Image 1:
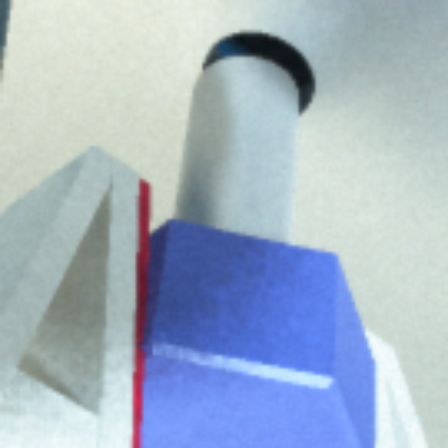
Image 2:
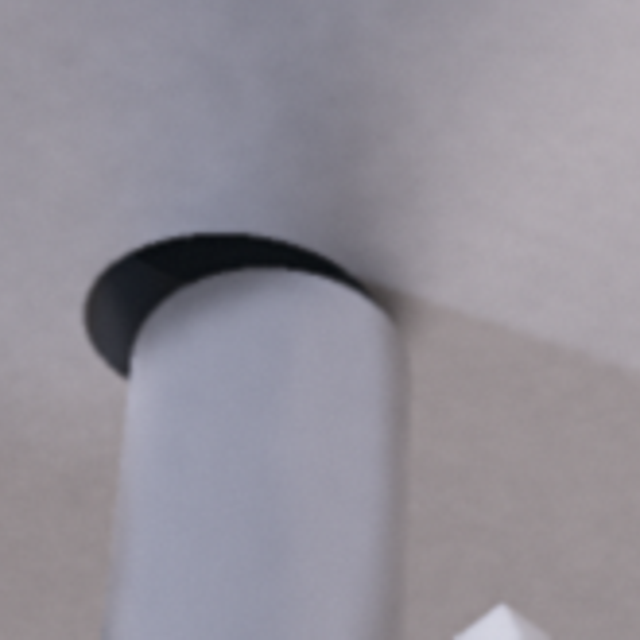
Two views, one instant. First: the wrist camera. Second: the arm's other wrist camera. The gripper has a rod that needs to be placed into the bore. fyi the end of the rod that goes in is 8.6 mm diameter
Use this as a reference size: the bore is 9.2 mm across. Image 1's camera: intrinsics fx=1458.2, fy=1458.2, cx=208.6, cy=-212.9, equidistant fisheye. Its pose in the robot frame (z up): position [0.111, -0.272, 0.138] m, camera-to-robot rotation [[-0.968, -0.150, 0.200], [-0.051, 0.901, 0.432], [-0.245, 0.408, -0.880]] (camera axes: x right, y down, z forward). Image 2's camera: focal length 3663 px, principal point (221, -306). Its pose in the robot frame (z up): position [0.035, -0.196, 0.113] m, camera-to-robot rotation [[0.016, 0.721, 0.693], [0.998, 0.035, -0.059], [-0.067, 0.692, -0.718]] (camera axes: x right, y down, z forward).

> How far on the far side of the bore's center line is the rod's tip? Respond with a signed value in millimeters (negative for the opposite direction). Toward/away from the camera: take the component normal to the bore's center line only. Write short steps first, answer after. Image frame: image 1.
Image 1: tip at (246, 96), bore at (258, 79)
Image 2: tip at (272, 362), bore at (232, 325)
Let g be the gap along the axis, d the offset away from image 1's camera, and s the offset to the right in image 1
s ≈ -0.4 mm
In image 1 it looks 1.6 mm out along the axis: 0.61 g + 0.79 d = 1.6
In image 2 it looks 1.3 mm across the axis (right is positive): 0.99 d + 0.16 s = 1.3
Solving: g = 0.8 mm, d = 1.4 mm
Final answer: 1.4

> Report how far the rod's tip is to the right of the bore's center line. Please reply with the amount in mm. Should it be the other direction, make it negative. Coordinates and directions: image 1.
-0.4
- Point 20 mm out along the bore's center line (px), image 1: (195, 244)
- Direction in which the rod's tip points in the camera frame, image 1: [0.08, -0.43, 0.90]
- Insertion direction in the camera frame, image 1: [0.24, -0.41, 0.88]
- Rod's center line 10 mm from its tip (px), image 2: (254, 614)
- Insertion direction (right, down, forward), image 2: [0.07, -0.69, 0.72]
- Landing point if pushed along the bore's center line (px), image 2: (274, 341)
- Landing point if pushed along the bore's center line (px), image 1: (248, 90)
